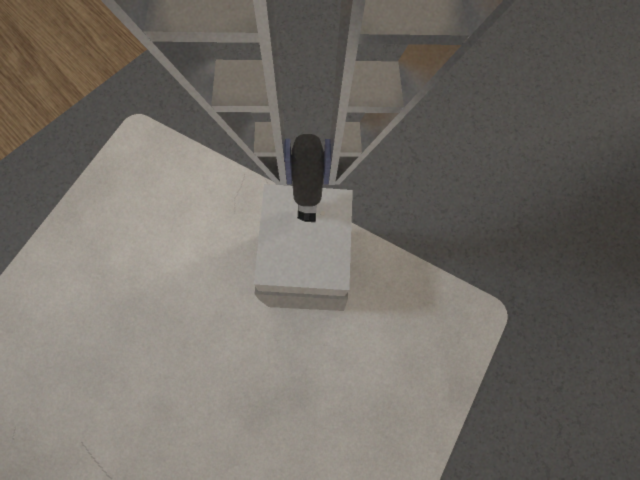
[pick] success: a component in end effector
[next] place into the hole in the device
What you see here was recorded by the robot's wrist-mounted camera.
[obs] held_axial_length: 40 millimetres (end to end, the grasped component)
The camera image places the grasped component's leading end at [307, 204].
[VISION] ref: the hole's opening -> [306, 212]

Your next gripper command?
Swing the component's rear end 5 deg toward the camera, pivoting on its tip. Roll it 4 deg clockwise, as seen from its rear end. Shift the component 1 mm toward the camera. Then guide it straight in.
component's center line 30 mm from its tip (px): [307, 165]
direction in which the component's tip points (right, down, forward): [-0.03, 0.36, 0.93]
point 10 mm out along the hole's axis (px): [307, 203]
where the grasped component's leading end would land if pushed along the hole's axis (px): [307, 210]
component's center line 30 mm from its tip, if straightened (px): [309, 172]
